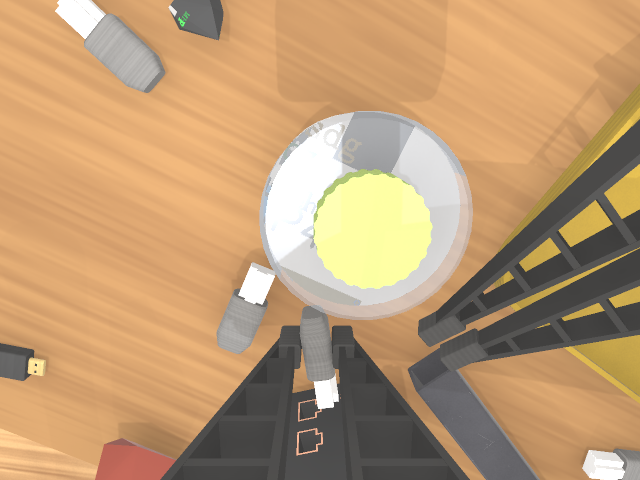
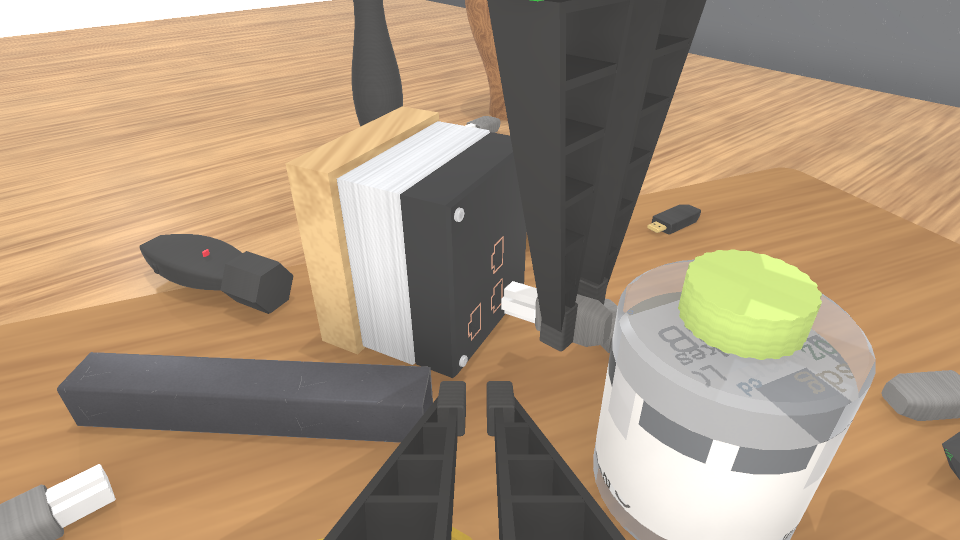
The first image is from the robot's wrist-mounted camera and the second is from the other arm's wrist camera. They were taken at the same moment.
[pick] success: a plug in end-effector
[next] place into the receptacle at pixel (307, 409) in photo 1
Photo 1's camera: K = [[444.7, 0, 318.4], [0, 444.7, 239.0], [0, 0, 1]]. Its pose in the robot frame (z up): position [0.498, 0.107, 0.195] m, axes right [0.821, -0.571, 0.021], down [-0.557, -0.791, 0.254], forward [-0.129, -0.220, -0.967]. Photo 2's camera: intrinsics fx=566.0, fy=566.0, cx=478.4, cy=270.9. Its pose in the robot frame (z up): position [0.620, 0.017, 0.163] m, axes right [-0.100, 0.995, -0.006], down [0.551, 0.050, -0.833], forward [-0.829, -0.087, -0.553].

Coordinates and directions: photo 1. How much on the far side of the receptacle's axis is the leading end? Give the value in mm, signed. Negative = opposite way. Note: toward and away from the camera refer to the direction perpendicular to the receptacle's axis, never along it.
-10
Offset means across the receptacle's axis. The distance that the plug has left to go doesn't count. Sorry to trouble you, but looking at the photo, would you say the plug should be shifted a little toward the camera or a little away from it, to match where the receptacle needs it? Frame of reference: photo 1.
away
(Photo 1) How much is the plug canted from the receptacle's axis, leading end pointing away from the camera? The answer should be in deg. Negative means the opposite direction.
4
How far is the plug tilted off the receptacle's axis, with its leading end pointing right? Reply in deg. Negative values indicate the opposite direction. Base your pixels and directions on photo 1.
-4
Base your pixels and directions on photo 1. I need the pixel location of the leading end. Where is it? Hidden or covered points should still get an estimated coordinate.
x=325, y=399
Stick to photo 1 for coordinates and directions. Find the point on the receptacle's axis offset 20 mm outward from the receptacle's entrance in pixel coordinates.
x=297, y=371
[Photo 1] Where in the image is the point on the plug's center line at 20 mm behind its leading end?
x=319, y=359
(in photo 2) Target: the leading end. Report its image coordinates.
x=508, y=297
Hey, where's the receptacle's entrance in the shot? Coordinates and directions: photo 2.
x=497, y=295
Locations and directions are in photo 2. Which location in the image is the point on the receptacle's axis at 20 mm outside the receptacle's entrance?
x=541, y=308
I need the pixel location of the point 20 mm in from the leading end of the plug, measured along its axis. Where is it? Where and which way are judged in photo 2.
x=553, y=311
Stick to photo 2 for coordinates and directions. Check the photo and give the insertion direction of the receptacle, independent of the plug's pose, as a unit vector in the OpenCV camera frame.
[-0.88, -0.25, 0.39]
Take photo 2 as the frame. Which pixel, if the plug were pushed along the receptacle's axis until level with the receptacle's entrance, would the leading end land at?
x=487, y=290
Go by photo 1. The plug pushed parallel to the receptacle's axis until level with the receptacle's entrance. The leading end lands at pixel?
x=330, y=418
